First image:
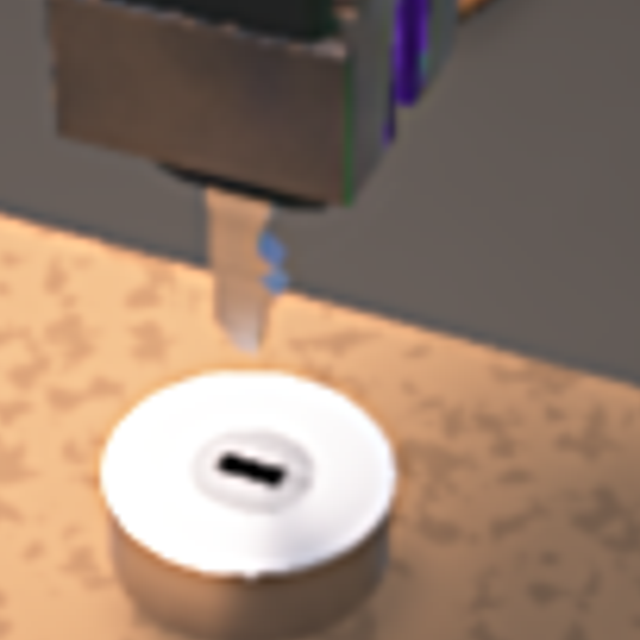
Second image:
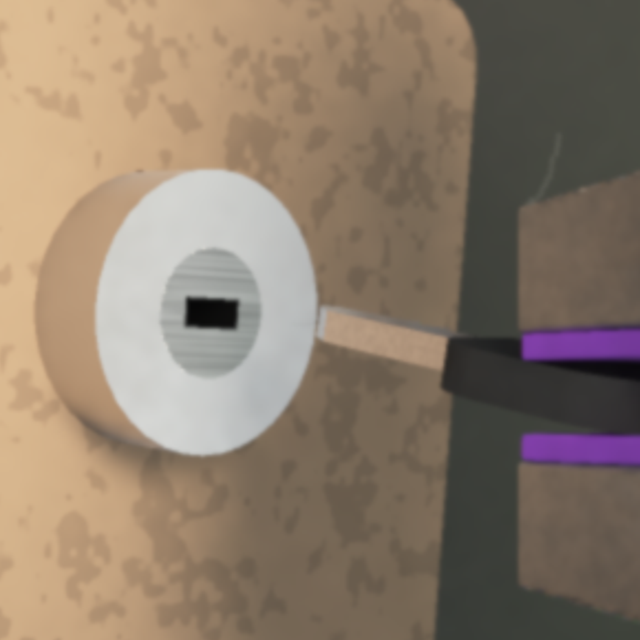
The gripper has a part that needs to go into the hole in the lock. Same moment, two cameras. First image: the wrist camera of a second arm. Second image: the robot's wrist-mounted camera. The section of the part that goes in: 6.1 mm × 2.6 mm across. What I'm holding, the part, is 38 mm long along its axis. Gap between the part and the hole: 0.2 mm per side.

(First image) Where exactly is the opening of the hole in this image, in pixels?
(251, 470)

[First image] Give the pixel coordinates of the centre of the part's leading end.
(252, 342)

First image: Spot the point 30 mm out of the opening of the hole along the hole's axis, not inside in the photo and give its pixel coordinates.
(255, 208)

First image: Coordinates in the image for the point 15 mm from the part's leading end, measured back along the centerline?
(249, 217)

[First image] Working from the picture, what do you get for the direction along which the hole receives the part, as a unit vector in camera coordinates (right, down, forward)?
[-0.07, 0.71, 0.70]

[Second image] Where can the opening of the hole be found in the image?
(211, 313)

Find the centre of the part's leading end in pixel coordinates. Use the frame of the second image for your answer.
(326, 321)

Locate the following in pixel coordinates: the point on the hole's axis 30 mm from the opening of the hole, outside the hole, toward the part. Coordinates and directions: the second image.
(458, 331)

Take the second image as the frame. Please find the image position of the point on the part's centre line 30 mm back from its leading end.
(618, 389)

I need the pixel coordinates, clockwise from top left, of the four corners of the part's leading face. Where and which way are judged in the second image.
(320, 305), (336, 306), (332, 336), (316, 335)

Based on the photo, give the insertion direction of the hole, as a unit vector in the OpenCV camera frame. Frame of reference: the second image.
[-0.59, -0.09, 0.80]

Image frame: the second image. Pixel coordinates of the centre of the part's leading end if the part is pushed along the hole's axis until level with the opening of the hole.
(211, 312)

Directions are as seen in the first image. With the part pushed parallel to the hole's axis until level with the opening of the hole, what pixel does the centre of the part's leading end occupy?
(250, 469)

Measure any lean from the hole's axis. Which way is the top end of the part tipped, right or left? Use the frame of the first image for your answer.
It's tipped left.

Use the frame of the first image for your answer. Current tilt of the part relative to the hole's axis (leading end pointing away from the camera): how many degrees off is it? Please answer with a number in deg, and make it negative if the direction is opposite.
6

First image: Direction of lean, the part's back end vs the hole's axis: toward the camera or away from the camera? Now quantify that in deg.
Toward, 6°

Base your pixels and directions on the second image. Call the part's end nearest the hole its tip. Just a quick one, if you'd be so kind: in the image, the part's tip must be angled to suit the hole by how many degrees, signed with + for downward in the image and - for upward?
+6°

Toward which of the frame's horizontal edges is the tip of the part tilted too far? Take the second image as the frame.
Toward the top edge
